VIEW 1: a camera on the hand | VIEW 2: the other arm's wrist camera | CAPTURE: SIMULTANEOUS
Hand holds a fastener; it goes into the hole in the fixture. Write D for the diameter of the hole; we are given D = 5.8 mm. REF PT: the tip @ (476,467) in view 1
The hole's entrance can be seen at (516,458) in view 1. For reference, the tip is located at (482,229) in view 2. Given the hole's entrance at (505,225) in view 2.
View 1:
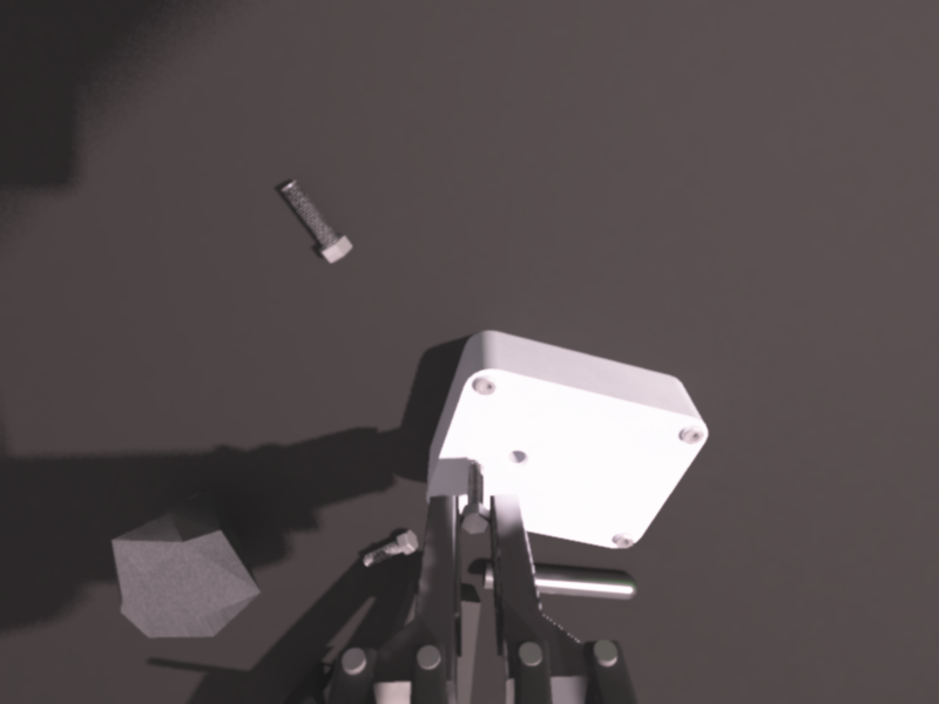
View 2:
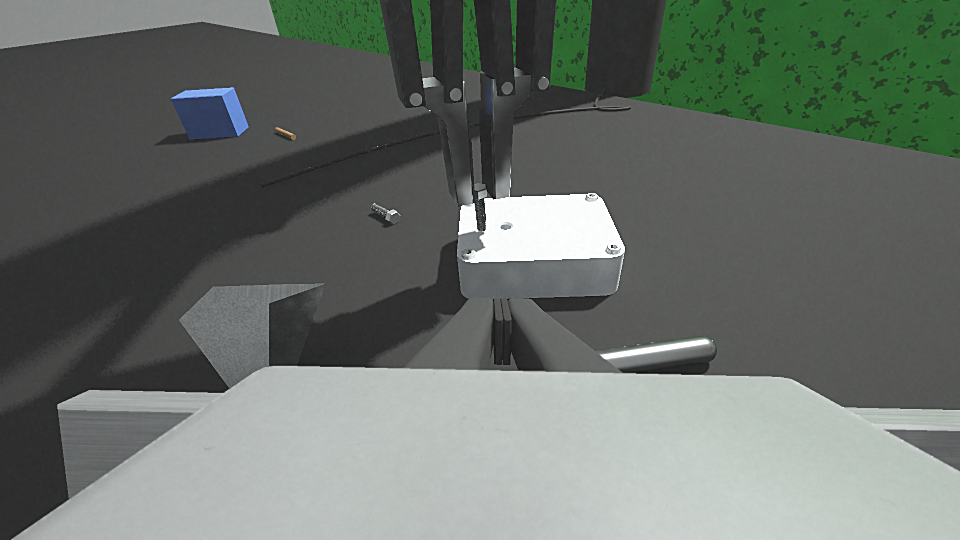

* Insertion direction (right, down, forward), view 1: [0.00, -0.53, 0.85]
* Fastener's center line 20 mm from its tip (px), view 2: (478,192)
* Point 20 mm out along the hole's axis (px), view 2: (504,189)
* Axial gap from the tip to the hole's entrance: 1.8 mm
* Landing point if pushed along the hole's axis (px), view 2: (482,232)
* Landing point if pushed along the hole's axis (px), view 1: (476,463)
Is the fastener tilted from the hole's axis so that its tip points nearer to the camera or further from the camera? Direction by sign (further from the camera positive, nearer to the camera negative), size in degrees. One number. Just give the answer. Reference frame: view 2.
0
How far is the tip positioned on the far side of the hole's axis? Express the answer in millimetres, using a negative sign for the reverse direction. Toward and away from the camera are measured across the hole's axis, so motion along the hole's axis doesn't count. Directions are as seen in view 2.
-5.2
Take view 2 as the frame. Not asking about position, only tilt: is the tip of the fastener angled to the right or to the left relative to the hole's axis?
Right
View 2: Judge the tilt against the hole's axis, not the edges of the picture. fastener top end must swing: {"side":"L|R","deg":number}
{"side":"R","deg":2}
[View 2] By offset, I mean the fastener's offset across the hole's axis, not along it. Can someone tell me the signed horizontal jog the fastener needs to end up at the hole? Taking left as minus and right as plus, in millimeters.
+11.6 mm
